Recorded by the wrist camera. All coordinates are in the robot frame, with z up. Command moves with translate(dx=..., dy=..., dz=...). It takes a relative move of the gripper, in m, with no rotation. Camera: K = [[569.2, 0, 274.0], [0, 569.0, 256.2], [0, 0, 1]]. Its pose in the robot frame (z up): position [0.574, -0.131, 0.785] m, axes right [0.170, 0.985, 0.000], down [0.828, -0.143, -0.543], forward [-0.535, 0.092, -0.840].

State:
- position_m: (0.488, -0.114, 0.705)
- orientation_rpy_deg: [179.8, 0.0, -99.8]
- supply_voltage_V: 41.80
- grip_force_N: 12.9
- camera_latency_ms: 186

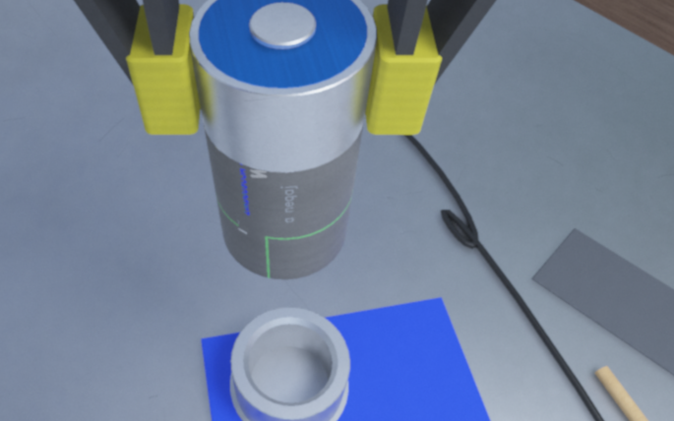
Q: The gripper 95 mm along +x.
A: translate(dx=0.095, dy=0.000, dz=0.000)
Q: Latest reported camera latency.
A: 186 ms
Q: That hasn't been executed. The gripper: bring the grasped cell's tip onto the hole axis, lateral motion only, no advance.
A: translate(dx=0.002, dy=0.003, dz=0.000)
